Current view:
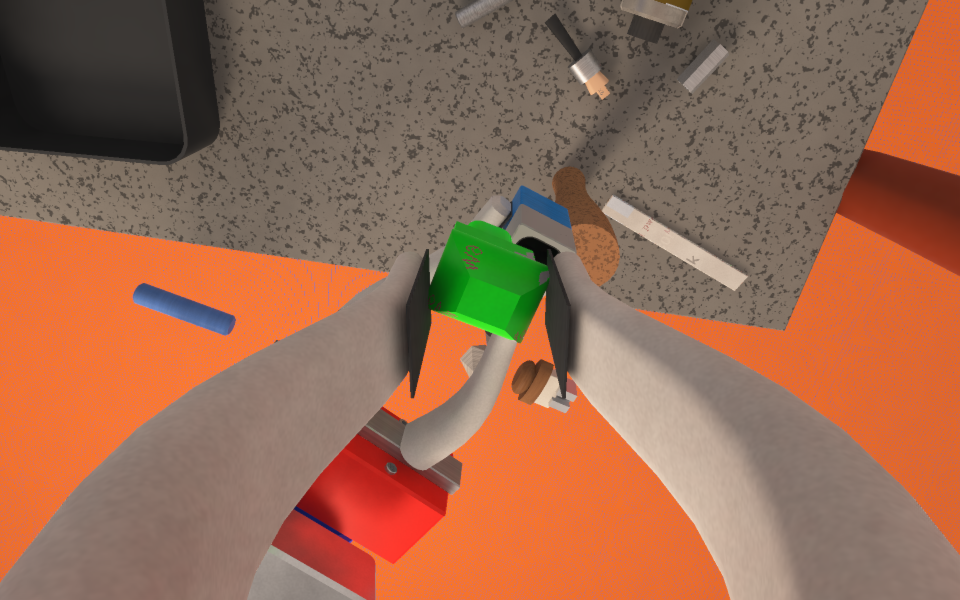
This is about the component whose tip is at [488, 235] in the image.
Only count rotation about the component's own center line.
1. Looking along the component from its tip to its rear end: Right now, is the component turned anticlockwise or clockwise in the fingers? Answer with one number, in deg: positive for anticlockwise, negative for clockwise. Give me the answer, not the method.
22

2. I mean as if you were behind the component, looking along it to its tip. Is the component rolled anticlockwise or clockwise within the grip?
clockwise
